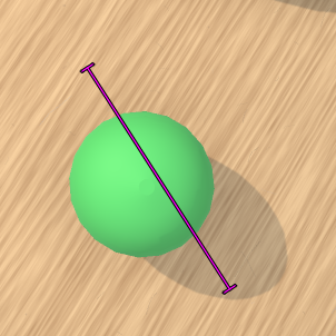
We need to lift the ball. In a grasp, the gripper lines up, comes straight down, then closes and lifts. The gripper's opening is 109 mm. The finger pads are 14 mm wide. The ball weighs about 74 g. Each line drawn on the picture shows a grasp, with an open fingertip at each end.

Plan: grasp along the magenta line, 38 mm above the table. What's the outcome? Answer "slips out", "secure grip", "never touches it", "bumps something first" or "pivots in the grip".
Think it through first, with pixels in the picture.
Open fingertips: (87, 67) and (229, 289)
Way in: clear.
The fingers overlap it by 24 mm from their tips.
Width at the pads: 59 mm
Once gripped, the pads press on it about 15° from head-on.
Weight: about 74 g
Center of mass: (140, 182), 7 mm horizontally from the middle of where it's gripped
The pads can hold that.
Answer: secure grip
